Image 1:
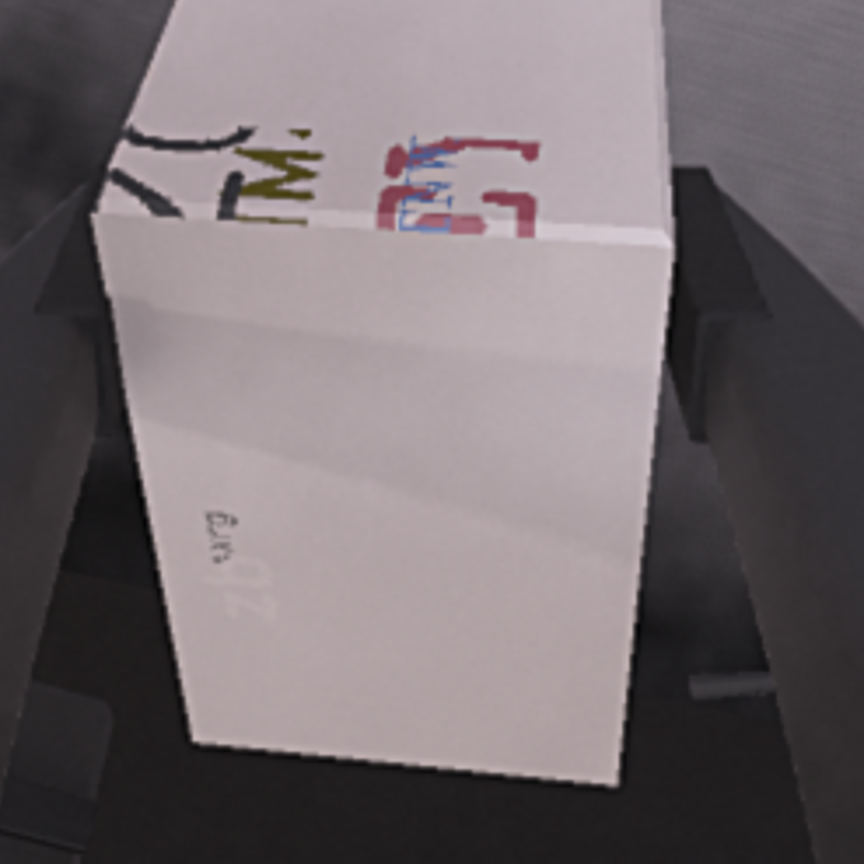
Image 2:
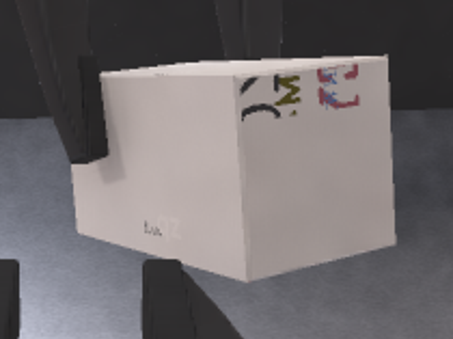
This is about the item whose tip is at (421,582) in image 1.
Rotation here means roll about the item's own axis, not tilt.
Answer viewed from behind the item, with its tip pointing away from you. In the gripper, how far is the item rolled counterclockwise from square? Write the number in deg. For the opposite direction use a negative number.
-6

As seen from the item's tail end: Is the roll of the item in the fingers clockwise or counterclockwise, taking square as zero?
Clockwise

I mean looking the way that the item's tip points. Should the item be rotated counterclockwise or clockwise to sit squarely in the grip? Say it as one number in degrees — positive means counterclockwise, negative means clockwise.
6

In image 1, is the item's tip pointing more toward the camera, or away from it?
Away

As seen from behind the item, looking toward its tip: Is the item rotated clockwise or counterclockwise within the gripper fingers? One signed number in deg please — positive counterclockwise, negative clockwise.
-6
